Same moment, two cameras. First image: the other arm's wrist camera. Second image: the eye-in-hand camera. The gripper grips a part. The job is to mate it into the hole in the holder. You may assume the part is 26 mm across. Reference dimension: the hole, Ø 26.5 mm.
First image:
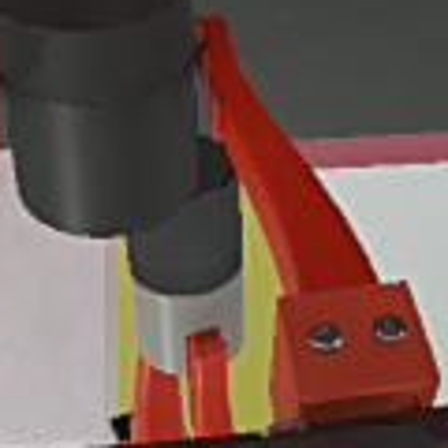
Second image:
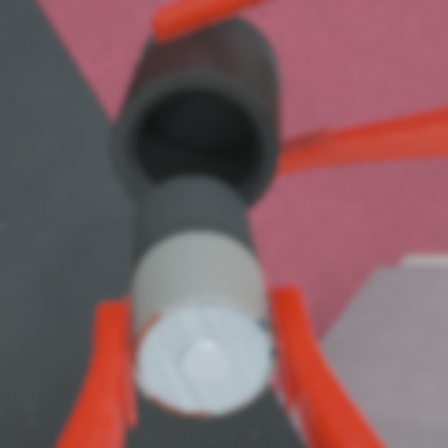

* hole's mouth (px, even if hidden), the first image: (107, 176)
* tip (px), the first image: (178, 164)
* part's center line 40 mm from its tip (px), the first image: (188, 307)
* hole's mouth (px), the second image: (195, 152)
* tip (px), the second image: (191, 229)
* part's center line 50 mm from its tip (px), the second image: (204, 360)
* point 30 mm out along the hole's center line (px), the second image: (182, 218)
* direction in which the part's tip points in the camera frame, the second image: [0.02, -0.56, 0.83]
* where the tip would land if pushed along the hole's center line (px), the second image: (193, 220)
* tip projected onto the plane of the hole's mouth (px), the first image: (178, 149)
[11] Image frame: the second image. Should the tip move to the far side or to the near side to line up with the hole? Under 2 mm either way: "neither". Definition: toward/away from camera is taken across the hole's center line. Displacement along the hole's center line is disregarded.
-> near side
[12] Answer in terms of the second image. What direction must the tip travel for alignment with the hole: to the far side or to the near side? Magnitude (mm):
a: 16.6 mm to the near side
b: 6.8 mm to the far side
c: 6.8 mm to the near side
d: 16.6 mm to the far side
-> a
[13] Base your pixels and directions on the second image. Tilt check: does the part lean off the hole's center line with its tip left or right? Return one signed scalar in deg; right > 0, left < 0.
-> -7
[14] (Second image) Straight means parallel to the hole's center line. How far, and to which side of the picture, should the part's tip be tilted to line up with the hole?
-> 7° to the right
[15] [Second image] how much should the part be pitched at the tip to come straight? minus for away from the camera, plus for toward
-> +2°
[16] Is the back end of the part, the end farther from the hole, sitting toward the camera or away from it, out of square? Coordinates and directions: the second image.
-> Toward the camera
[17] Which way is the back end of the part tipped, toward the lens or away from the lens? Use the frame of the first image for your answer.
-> Toward the lens
